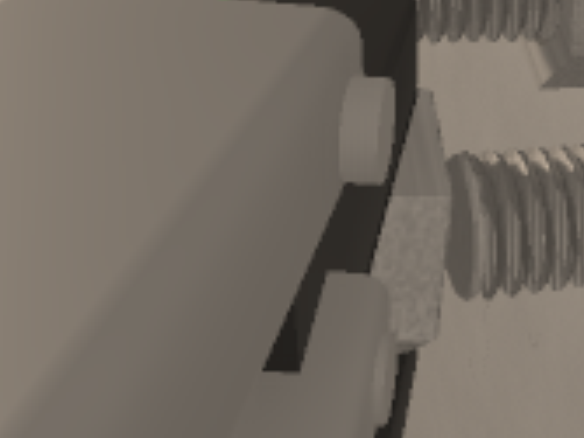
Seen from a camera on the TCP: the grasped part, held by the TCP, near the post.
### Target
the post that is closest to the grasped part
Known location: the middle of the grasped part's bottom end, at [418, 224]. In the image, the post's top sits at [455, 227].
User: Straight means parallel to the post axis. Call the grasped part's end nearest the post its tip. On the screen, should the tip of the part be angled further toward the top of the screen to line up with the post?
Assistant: Yes
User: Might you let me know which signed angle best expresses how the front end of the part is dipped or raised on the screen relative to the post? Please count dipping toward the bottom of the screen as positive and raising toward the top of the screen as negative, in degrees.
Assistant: +6°
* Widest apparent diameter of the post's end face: 147 px
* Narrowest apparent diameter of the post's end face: 35 px
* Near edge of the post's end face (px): [474, 225]
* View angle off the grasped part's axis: 77 degrees
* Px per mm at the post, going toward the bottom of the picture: 12.8
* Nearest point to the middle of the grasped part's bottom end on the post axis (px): [426, 230]
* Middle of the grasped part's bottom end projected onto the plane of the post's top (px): [447, 221]
